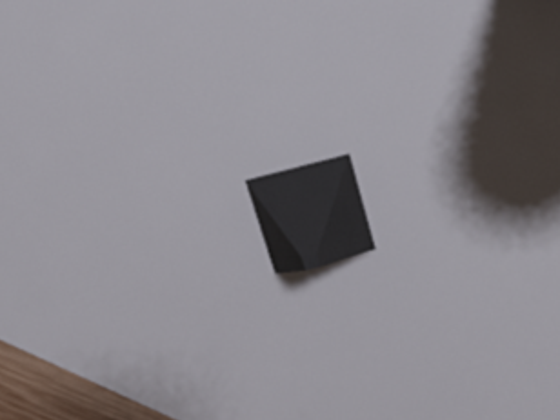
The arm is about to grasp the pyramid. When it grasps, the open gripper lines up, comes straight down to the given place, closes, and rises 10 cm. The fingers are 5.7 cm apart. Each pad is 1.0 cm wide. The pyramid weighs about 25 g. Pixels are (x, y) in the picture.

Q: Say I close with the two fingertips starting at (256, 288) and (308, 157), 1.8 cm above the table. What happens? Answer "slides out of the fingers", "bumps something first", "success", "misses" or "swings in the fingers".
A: slides out of the fingers
